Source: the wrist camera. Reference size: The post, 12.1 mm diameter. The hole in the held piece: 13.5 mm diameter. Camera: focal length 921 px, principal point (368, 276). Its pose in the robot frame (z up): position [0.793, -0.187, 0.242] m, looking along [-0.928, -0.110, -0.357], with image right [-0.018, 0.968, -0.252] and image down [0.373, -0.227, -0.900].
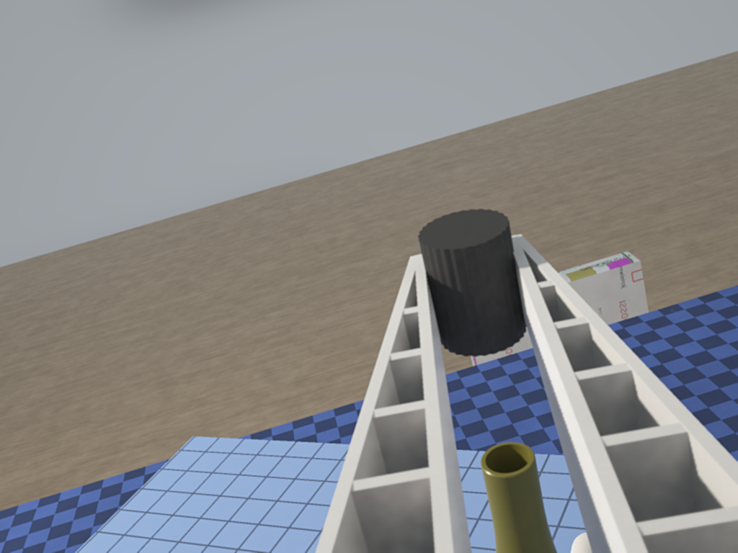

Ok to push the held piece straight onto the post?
Yes. It's lined up and straight, so push it straight on.

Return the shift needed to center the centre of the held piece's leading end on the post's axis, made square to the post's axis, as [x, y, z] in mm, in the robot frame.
[-0.2, 0.0, 0.0]

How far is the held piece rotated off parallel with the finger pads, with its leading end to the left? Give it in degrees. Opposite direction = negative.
0

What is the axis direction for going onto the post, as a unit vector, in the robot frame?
[-0.08, -0.04, -1.00]
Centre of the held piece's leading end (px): (483, 332)
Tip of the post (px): (507, 458)
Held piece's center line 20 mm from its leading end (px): (466, 245)
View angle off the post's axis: 52 deg
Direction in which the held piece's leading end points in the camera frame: [0.22, 0.87, 0.43]
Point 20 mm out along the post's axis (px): (493, 383)
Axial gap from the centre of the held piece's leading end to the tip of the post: 33 mm
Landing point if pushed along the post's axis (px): (507, 459)
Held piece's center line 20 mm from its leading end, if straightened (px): (466, 245)
